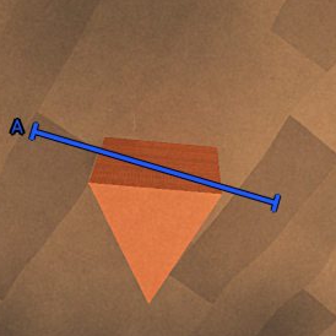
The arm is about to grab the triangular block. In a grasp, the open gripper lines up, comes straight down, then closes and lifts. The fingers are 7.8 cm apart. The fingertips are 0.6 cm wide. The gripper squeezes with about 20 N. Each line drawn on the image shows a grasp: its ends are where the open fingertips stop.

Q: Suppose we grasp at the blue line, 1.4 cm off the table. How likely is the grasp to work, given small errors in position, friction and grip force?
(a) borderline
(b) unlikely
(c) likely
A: c
